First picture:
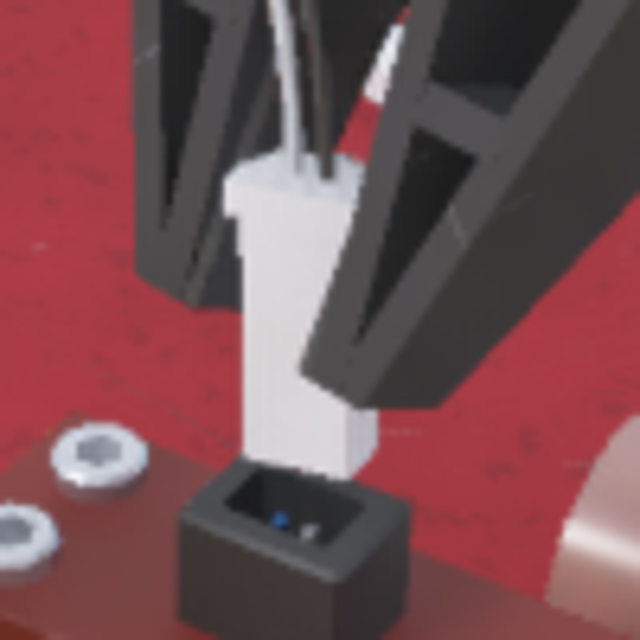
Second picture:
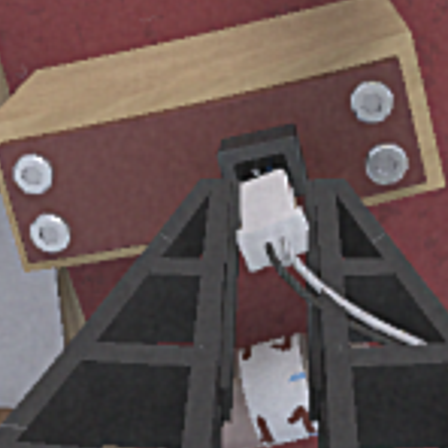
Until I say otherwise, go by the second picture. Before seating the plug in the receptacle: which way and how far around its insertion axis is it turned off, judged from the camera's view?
counterclockwise 7.7°
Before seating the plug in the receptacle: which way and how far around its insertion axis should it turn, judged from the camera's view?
clockwise 7.7°
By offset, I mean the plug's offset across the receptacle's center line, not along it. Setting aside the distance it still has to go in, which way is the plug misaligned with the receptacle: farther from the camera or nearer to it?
Farther
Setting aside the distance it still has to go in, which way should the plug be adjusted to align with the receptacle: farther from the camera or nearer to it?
Nearer
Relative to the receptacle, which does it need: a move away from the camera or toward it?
toward
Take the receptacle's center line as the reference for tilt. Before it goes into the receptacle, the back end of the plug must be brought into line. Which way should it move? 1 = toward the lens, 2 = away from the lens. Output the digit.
1
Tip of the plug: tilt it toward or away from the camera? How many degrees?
Away, 2.9°
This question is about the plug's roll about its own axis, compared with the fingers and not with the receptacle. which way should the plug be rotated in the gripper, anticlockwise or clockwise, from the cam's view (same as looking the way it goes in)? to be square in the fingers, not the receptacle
clockwise
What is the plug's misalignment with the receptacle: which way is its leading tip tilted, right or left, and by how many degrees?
Left, 6.2 degrees
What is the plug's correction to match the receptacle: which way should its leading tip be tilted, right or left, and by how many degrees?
Right, 6.2 degrees
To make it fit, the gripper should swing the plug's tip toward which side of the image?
Right
